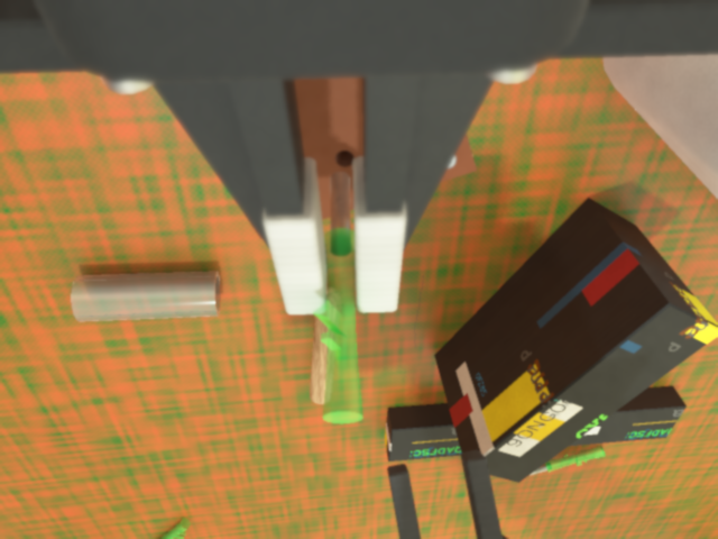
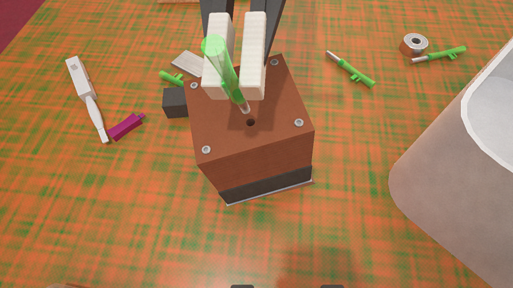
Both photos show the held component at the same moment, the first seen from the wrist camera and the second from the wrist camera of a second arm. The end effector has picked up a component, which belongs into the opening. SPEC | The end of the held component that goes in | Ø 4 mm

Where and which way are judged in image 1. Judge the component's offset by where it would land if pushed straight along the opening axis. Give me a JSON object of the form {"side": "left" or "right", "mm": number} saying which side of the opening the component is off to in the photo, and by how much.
{"side": "left", "mm": 0.8}
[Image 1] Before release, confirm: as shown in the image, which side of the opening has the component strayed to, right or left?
Left
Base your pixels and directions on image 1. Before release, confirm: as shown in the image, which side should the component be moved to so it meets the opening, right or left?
Right
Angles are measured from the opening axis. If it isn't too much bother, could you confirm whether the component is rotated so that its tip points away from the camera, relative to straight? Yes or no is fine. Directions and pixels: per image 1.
No
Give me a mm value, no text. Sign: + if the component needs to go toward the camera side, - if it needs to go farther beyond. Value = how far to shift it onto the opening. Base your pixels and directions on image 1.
-0.9
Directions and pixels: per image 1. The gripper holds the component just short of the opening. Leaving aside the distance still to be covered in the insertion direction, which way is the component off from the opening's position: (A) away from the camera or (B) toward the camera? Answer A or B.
B
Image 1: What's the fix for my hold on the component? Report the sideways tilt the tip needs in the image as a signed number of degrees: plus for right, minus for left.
2°
